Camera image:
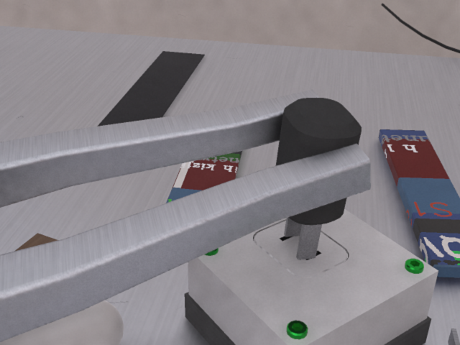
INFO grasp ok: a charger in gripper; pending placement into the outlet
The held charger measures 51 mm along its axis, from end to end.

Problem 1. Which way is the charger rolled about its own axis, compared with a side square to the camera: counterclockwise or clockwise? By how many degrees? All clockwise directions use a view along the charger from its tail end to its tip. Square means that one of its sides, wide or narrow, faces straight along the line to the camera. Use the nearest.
counterclockwise, 26.2°
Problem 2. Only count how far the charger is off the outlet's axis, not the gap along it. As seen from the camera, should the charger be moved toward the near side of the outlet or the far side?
far
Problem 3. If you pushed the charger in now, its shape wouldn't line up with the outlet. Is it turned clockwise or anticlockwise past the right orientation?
It's turned clockwise past it.
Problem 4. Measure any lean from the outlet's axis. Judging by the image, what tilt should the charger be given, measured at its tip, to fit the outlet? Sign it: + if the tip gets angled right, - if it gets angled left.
4.1°
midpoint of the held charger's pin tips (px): (299, 246)
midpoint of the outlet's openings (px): (300, 245)
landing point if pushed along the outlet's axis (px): (299, 247)
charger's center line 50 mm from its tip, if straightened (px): (311, 113)
